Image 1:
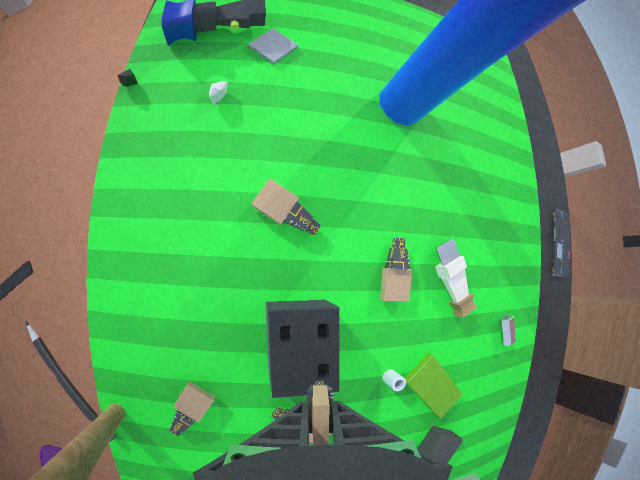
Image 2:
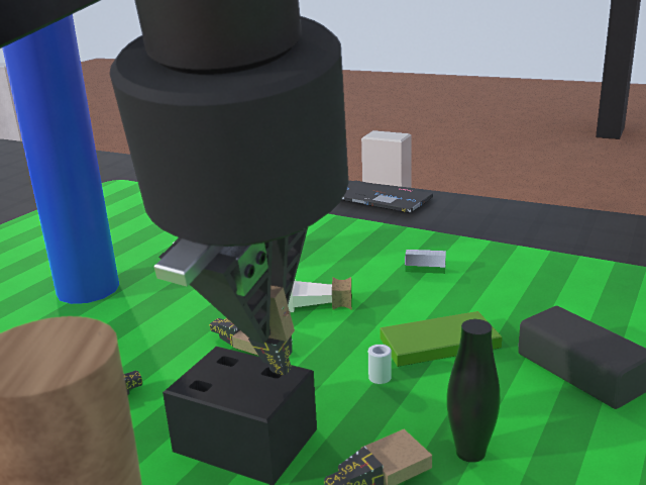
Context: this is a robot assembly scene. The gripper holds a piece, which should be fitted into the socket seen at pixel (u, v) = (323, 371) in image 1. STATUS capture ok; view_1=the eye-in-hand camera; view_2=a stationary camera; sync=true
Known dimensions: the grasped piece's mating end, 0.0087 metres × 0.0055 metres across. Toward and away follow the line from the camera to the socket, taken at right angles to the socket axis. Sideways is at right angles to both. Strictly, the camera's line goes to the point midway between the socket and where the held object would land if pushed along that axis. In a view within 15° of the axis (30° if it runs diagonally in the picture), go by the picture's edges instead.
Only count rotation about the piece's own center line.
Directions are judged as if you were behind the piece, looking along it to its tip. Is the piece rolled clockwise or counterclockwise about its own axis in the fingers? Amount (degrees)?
Clockwise, 1°
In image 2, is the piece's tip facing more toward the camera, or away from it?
Away
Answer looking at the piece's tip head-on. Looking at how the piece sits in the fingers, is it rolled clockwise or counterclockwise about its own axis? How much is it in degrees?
Counterclockwise, 1°
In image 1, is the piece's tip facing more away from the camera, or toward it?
Away
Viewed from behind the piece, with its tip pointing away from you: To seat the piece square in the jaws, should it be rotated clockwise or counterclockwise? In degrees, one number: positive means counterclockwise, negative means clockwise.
+1
